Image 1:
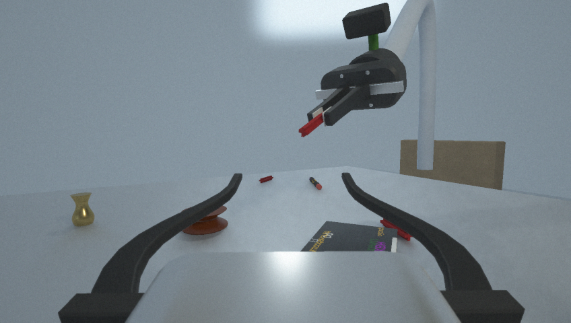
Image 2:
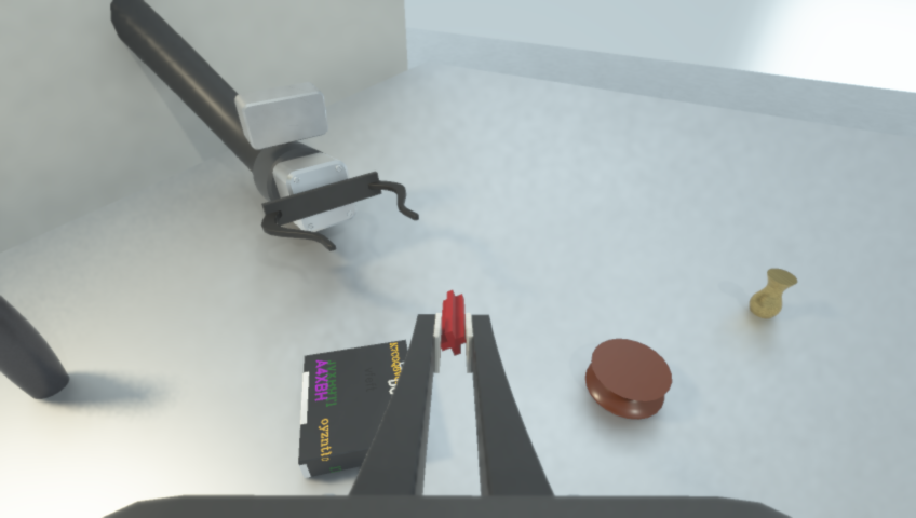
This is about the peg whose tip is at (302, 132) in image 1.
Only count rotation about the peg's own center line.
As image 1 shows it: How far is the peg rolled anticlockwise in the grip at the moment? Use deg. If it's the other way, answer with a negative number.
-21
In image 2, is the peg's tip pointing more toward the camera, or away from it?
away
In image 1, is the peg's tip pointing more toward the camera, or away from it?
toward
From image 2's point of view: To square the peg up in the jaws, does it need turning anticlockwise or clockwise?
clockwise
